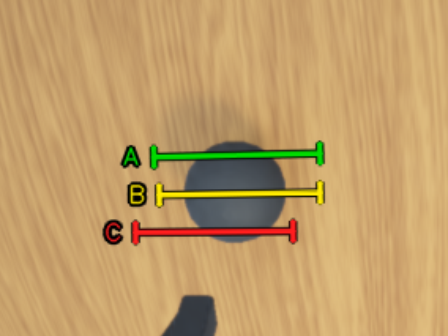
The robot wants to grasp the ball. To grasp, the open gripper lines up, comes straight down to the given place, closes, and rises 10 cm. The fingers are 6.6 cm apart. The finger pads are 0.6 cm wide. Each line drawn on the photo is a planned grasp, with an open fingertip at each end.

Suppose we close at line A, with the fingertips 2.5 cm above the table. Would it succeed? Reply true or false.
false
